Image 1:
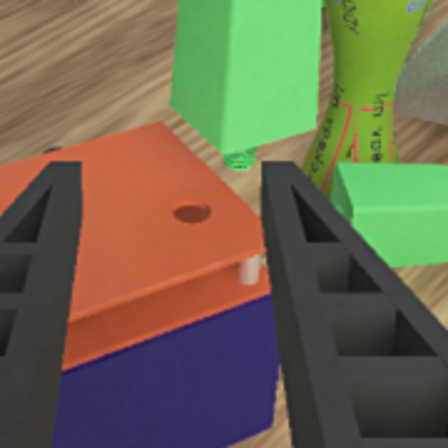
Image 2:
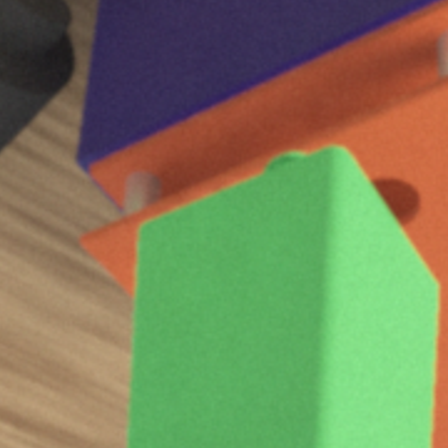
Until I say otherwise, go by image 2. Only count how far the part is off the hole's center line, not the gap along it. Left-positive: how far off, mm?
10.8 mm

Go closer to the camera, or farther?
Farther.

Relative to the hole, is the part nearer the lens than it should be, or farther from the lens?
Nearer

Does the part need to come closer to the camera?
No.
